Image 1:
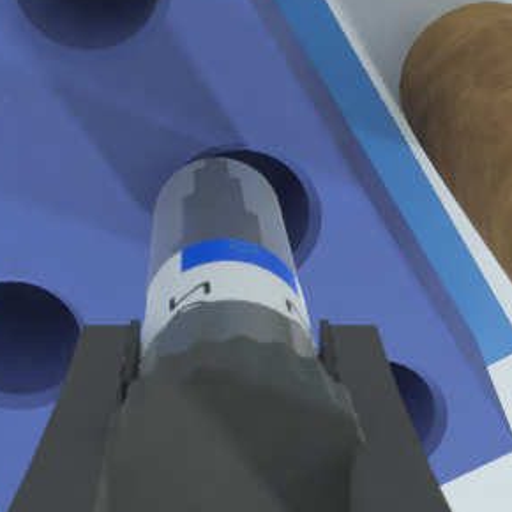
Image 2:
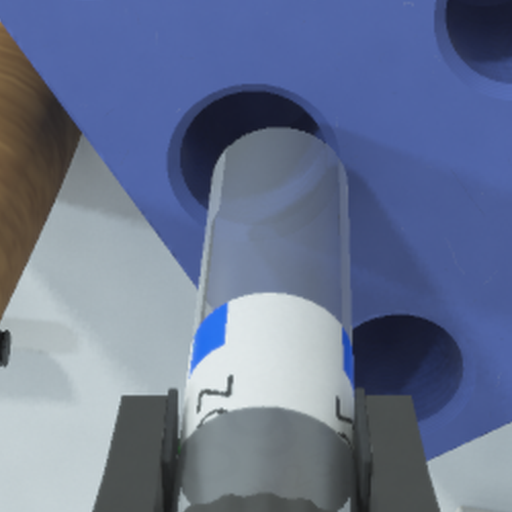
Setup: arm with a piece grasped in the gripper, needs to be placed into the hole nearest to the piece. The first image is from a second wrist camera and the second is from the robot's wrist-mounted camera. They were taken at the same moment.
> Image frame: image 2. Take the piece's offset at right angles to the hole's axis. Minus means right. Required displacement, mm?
4.1 mm
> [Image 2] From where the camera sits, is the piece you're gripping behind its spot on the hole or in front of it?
Behind
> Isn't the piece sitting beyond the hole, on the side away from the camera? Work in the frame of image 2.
Yes
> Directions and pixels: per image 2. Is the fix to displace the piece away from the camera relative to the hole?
No
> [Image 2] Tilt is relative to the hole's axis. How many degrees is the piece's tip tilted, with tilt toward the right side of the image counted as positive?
2°
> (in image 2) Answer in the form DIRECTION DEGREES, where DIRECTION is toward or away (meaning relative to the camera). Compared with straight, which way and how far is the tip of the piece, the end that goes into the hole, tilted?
toward 6
